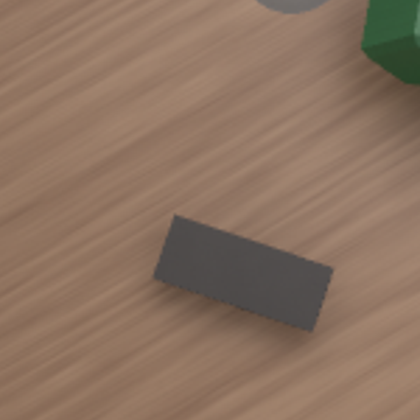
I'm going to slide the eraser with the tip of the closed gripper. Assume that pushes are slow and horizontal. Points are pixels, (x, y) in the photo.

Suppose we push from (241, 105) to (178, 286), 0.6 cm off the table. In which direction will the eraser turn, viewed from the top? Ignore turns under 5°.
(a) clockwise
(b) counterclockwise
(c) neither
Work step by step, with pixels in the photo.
In the photo, it goes mostly down.
The center of mass is at (244, 274).
The push's line passes left of the center of mass.
Pushing down, left of the center of mass, turns it counterclockwise.
Answer: b
